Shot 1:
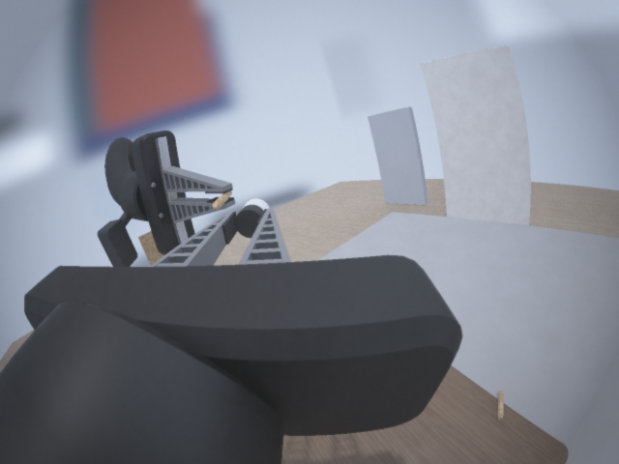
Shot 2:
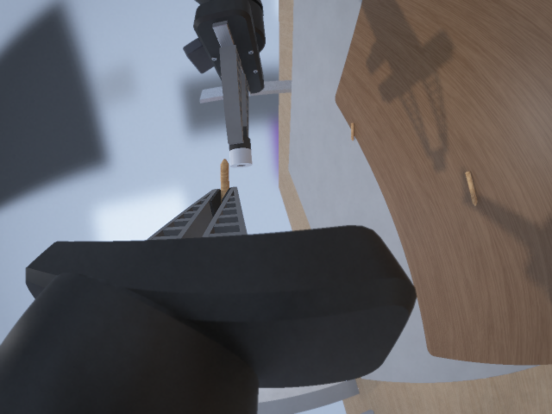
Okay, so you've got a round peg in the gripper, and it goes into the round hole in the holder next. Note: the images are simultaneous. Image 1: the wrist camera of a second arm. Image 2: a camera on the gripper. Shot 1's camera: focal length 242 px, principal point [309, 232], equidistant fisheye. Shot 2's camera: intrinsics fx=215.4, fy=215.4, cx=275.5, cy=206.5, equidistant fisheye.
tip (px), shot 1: [214, 208]
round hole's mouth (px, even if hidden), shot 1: [256, 211]
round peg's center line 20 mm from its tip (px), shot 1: [222, 199]
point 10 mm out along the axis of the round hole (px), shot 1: [259, 207]
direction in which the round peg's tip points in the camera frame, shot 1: [0.00, 0.46, -0.89]
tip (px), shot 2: [224, 159]
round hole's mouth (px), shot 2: [241, 165]
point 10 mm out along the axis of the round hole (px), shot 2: [242, 176]
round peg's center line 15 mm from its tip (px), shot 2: [224, 179]
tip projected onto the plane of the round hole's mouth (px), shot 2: [224, 158]
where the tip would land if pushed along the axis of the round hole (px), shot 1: [214, 208]
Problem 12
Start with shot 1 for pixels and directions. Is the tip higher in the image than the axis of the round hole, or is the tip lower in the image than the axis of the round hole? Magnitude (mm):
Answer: 3.2 mm higher
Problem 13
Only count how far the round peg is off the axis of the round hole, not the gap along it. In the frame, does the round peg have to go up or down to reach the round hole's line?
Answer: It has to go down in the frame.
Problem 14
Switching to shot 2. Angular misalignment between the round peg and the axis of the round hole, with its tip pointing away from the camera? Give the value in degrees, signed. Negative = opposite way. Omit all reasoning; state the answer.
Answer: -1
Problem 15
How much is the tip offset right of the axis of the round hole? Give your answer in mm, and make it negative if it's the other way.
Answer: -13.0
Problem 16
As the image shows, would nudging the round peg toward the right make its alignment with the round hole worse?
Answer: No
